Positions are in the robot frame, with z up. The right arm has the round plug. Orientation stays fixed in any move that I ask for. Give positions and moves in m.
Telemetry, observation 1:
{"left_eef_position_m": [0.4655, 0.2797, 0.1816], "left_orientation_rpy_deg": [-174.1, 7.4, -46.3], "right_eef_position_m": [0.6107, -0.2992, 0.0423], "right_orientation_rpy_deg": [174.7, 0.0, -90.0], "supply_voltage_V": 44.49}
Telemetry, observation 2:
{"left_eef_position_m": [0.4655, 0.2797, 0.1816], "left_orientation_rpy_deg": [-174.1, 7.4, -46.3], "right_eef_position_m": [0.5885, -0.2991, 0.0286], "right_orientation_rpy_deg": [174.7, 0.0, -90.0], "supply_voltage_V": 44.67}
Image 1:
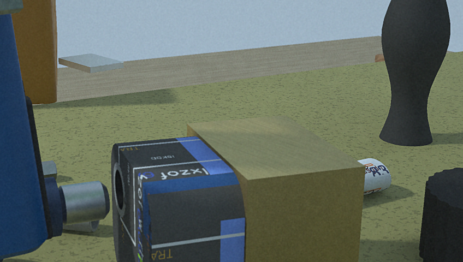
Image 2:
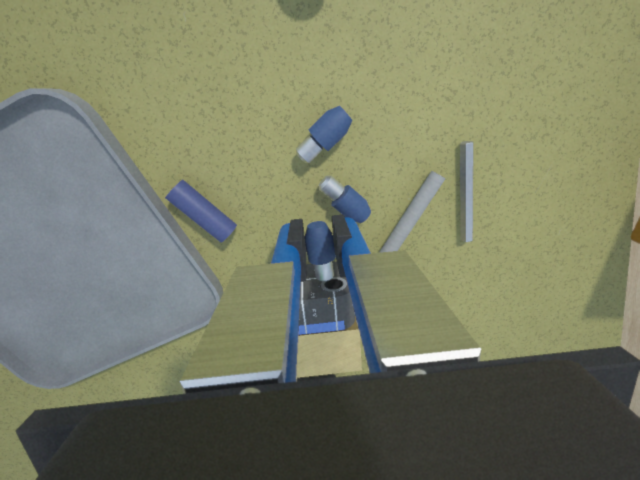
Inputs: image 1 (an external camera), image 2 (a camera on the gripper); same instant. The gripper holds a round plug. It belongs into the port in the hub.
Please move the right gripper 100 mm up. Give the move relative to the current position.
[0.0000, 0.0000, 0.1000]
